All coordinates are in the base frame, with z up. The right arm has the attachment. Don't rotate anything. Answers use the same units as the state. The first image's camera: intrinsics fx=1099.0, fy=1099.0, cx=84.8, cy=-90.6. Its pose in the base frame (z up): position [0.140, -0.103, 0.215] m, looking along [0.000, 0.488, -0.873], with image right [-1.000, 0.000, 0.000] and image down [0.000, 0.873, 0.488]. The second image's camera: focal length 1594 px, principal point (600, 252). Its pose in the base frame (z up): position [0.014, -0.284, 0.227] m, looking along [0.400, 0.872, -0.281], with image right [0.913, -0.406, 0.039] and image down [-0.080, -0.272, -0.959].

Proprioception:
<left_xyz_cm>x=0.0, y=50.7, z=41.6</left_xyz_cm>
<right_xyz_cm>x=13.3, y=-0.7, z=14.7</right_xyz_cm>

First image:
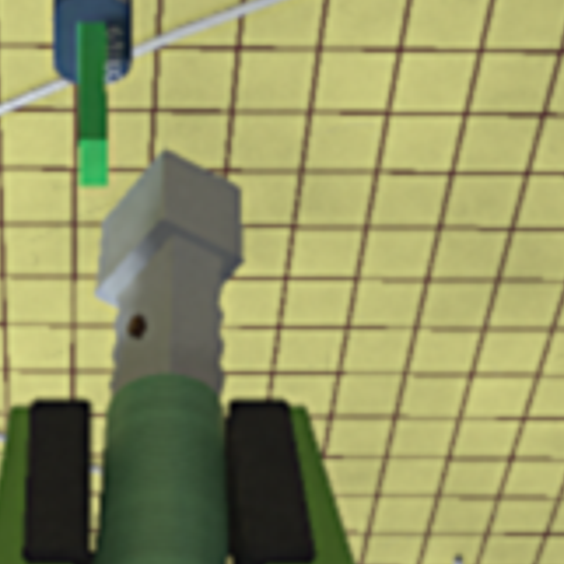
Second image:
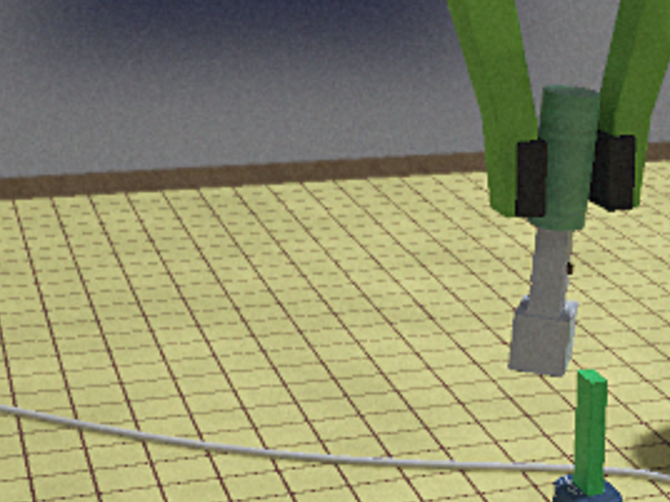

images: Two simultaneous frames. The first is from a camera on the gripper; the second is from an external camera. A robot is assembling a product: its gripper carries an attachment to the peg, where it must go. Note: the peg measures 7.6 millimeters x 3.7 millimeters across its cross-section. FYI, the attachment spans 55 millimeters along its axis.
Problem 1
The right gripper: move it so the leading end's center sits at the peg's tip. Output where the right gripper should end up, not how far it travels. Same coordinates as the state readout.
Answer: x=14.2, y=-1.2, z=14.5
